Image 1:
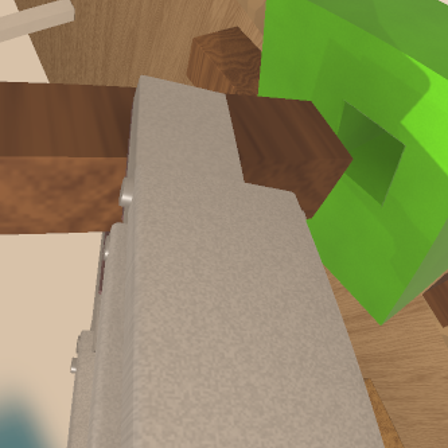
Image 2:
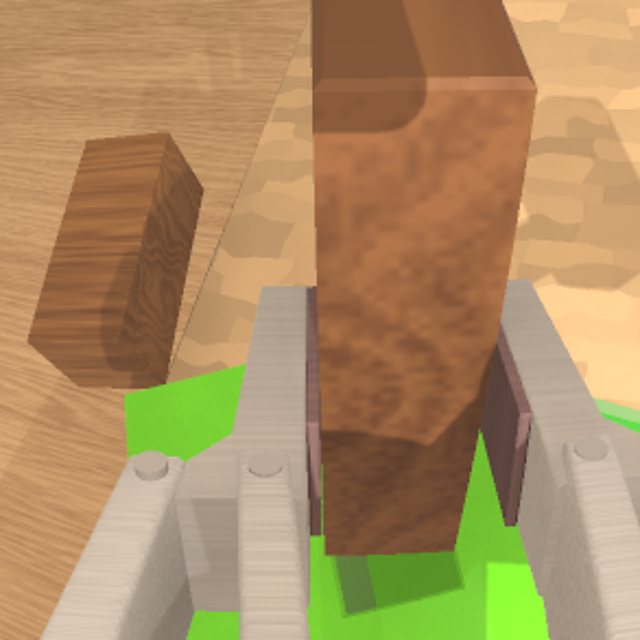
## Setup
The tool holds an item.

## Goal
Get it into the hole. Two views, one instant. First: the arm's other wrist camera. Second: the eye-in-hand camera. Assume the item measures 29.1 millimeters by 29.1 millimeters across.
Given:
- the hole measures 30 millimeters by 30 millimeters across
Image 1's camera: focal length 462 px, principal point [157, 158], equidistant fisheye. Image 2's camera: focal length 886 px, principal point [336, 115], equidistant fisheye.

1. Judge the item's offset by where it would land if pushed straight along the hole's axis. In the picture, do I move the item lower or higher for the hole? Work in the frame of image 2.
Move it lower in the picture.
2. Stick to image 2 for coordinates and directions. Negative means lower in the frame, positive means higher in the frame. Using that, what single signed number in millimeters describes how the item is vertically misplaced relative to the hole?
+5.3 mm
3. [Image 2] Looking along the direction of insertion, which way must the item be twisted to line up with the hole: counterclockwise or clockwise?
counterclockwise
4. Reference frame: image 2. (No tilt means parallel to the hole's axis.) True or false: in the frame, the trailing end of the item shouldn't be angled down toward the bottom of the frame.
False
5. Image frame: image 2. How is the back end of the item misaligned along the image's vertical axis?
Tilted up
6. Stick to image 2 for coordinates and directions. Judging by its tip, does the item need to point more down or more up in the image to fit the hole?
up
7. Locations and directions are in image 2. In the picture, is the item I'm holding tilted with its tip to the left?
Yes
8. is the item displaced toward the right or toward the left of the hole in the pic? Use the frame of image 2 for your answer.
toward the right
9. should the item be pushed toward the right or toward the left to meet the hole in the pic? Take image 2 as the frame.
toward the left
